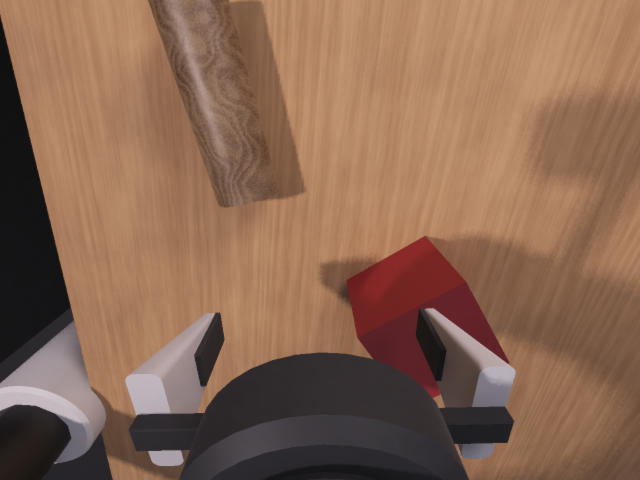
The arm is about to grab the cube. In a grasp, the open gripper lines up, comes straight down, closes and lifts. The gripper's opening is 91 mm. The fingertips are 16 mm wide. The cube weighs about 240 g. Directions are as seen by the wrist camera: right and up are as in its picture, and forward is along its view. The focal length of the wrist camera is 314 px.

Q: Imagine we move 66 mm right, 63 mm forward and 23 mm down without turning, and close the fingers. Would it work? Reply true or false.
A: true

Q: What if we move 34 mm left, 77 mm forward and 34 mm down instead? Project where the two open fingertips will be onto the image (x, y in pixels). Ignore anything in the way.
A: [208, 344] and [336, 341]

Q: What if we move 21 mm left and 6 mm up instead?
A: [178, 313] and [372, 309]

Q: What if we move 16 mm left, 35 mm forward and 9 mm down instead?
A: [213, 324] and [370, 321]

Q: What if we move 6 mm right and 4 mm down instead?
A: [235, 334] and [429, 330]

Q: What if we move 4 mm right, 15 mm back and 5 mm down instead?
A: [220, 348] and [436, 343]

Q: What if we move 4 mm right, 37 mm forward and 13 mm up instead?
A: [249, 285] and [404, 282]

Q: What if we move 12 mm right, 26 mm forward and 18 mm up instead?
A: [259, 280] and [423, 277]

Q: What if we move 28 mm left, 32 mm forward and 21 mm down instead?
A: [191, 347] and [350, 344]
